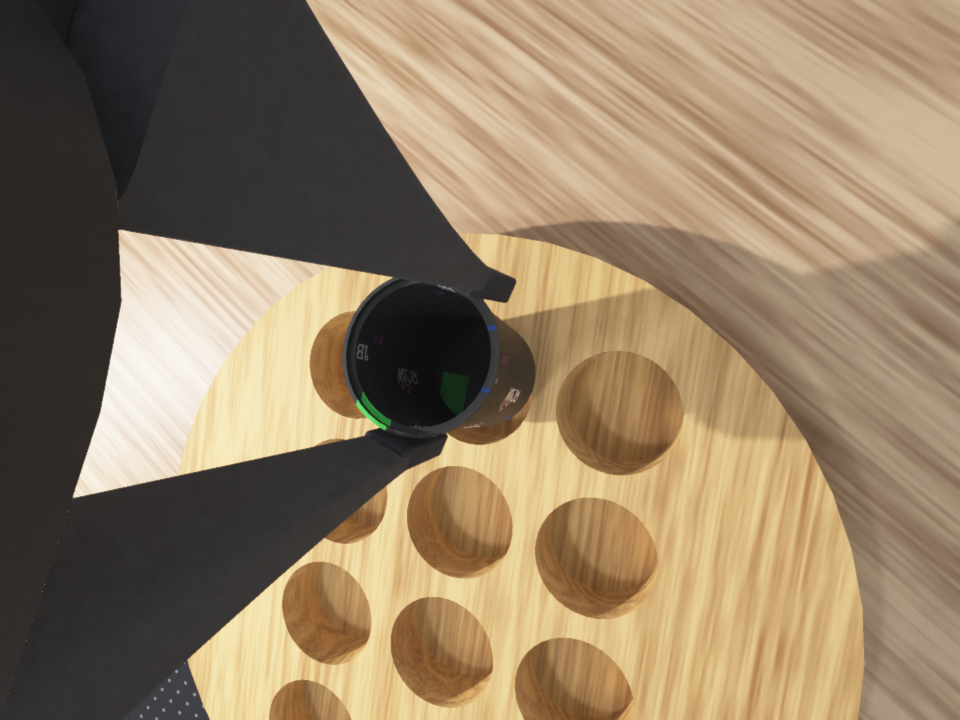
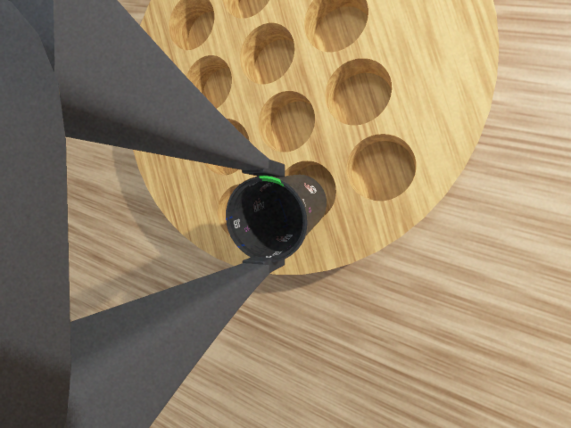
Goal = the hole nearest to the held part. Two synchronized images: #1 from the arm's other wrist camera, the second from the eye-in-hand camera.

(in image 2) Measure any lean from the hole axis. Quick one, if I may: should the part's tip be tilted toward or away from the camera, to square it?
Toward

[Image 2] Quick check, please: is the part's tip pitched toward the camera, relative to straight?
No

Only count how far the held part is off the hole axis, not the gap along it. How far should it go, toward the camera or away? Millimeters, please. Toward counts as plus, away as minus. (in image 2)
+2 mm

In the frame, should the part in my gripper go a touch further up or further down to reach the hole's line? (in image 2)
up

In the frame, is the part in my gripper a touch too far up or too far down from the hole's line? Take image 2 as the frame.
down

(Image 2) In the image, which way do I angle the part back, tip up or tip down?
Tip down

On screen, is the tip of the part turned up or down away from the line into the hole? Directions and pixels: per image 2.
up
